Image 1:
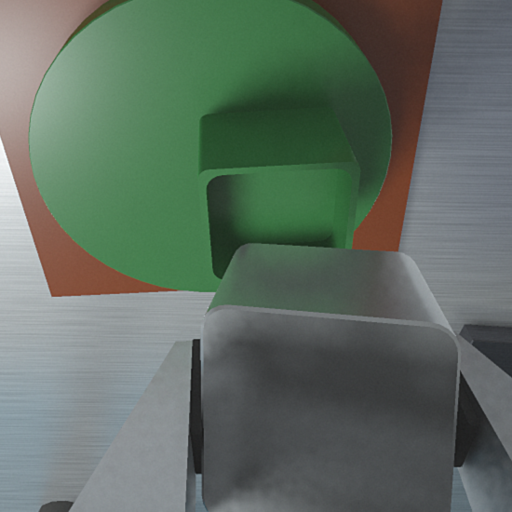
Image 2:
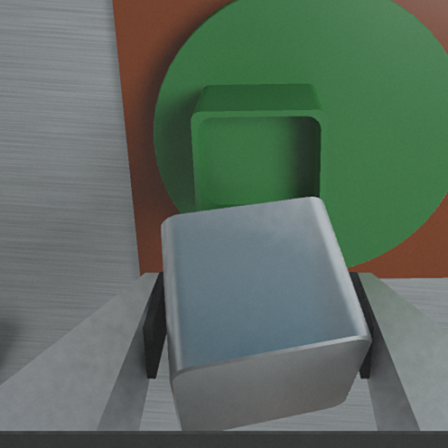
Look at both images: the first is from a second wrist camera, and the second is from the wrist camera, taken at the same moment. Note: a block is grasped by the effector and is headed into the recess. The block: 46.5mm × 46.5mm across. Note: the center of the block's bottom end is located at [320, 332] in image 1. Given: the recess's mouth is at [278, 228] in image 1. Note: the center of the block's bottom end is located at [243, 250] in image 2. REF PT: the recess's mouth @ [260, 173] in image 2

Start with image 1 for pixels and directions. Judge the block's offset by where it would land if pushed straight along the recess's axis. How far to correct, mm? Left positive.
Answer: 6.0 mm

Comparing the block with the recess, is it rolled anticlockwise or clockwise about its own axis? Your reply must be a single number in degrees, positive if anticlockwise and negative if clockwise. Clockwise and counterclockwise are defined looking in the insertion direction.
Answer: -0.9

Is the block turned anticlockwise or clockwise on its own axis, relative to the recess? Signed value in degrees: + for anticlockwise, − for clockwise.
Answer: -0.9

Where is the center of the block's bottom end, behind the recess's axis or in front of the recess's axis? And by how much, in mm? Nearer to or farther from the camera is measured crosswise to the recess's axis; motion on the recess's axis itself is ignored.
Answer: 2.6 mm in front

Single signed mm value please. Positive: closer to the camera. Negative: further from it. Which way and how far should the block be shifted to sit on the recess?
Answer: -2.6

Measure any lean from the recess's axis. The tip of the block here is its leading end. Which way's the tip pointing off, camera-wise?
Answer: Away from the camera.

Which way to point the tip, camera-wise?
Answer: Toward the camera.

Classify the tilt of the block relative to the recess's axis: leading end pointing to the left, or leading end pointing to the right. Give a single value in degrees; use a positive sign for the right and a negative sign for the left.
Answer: +6.3
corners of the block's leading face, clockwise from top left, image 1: [235, 243], [416, 254], [407, 422], [234, 401]
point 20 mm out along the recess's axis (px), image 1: [286, 271]
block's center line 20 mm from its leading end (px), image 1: [320, 373]
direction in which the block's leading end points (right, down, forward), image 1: [0.21, -0.13, 0.97]
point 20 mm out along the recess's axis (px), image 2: [260, 198]
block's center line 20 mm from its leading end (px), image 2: [255, 313]
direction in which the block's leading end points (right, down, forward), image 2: [-0.19, -0.66, 0.73]
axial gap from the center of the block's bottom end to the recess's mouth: 46.1 mm
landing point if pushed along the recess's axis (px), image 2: [246, 182]
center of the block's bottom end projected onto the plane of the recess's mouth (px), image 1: [294, 219]
